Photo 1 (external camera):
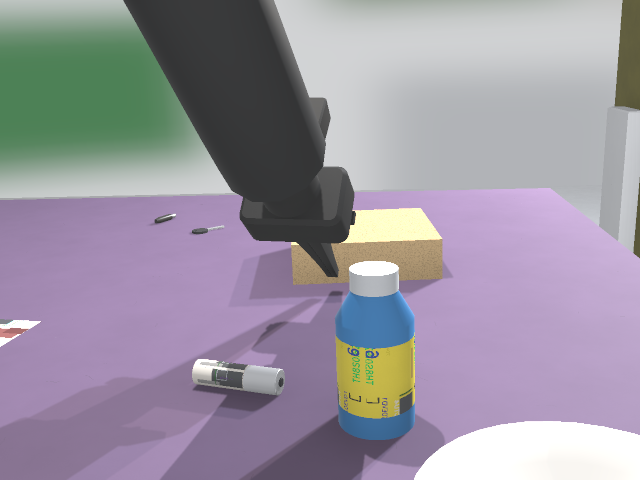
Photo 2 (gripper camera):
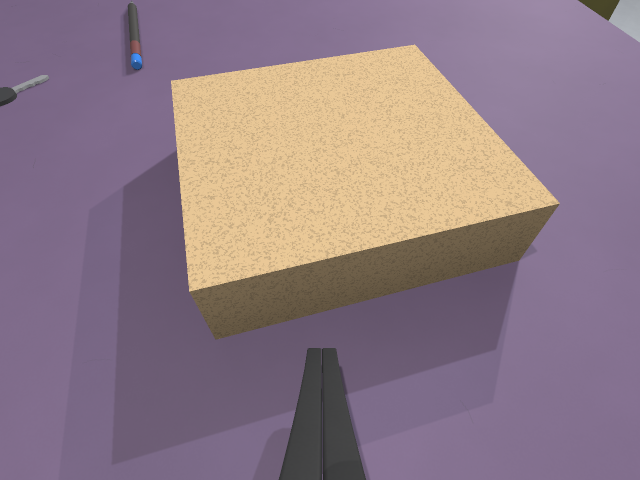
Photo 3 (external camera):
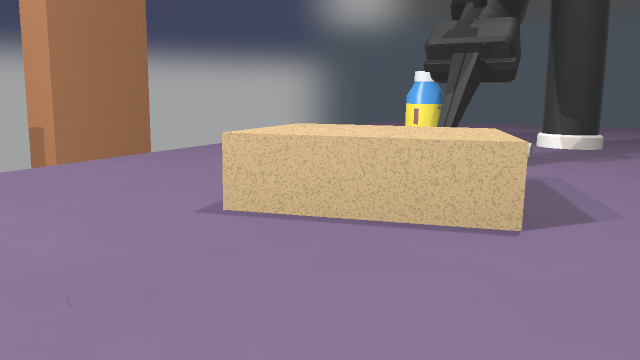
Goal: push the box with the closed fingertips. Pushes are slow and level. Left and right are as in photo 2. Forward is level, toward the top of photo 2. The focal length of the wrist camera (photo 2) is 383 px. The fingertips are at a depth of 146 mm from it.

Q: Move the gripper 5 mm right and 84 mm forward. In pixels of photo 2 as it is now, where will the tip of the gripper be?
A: (330, 196)

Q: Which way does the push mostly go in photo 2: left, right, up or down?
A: up

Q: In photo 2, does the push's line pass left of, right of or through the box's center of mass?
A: Through it

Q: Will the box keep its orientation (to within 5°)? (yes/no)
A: yes

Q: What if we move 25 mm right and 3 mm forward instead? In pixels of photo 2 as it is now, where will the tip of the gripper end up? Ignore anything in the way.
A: (386, 348)

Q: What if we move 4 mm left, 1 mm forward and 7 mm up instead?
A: (310, 346)

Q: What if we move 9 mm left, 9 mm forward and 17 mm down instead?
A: (300, 351)

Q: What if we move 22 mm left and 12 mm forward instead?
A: (267, 328)

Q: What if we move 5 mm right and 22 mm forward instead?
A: (333, 305)

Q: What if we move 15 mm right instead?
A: (360, 356)
